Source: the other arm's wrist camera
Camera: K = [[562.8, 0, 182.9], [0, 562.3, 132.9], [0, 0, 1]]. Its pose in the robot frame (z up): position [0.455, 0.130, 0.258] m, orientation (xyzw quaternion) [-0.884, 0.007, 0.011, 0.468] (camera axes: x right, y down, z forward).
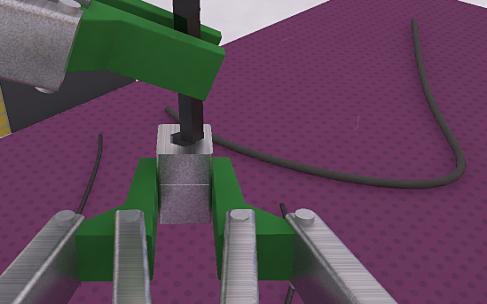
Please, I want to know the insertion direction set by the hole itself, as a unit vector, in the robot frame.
[-0.02, -0.07, -1.00]
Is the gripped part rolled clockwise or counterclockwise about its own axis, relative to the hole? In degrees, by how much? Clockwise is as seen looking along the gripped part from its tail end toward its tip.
counterclockwise, 2 degrees
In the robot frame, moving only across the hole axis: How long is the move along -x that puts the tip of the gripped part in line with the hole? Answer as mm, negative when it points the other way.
2.1
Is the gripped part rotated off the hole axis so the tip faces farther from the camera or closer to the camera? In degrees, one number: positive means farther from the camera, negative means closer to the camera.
4
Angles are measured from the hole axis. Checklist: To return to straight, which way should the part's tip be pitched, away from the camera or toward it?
The tip should be pitched 4° toward the camera.
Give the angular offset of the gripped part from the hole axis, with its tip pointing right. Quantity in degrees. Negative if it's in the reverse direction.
2
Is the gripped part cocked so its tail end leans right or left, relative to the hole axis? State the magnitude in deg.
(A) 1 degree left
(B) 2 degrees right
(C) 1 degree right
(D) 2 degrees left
D
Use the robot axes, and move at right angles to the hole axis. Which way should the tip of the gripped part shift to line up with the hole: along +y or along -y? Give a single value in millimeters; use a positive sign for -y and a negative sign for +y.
0.5
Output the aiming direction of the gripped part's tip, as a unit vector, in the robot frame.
[0.02, -0.01, -1.00]
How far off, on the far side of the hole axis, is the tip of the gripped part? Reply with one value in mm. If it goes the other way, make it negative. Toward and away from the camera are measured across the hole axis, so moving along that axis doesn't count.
0.5
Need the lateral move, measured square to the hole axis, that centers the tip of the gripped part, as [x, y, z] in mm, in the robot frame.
[-2.1, -0.5, 0.1]
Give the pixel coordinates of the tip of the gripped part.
[192, 136]
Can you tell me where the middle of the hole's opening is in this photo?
[184, 138]
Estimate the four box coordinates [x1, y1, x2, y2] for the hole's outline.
[172, 132, 196, 145]
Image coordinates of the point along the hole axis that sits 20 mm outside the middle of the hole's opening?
[184, 73]
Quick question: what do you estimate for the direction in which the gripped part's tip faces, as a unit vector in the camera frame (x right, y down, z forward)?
[0.05, 0.83, 0.55]
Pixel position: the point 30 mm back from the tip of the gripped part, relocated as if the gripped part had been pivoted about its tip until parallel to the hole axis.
[192, 34]
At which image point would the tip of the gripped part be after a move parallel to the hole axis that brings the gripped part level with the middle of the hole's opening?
[192, 137]
